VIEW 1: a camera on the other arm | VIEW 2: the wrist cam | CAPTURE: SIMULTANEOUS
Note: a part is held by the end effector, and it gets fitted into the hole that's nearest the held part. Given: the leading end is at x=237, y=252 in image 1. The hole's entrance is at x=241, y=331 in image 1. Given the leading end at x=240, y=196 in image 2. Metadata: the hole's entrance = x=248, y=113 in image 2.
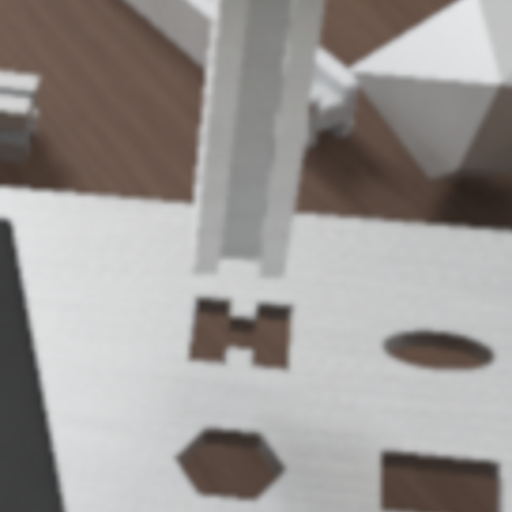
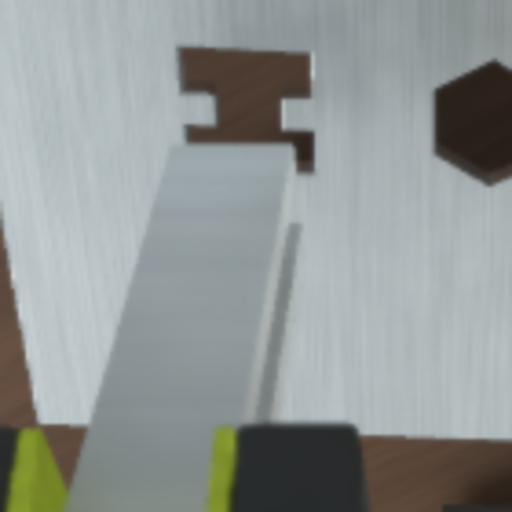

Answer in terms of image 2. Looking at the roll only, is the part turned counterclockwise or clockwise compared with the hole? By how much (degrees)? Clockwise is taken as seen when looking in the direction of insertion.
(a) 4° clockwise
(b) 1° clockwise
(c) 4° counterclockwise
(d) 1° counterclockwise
c
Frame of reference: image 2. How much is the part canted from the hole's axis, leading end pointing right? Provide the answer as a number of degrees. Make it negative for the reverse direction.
0
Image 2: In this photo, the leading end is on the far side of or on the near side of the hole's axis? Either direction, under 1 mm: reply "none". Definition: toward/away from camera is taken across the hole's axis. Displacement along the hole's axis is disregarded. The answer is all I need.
far side
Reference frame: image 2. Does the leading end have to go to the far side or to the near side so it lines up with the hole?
near side
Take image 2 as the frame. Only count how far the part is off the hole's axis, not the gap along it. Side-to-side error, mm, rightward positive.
0.9 mm
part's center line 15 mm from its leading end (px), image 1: x=250, y=142
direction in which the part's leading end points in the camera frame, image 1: [0.03, 0.69, 0.72]
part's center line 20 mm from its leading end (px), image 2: x=212, y=324
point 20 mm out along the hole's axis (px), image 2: x=222, y=225
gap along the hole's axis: 12.2 mm
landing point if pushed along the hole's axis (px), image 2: x=255, y=130
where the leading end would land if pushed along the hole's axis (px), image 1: x=227, y=333
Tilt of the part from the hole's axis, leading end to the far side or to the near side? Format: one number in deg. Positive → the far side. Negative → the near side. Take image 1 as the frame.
0
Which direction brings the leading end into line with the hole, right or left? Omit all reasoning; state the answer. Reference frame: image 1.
right
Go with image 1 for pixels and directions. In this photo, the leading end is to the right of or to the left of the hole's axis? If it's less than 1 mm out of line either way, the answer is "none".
left
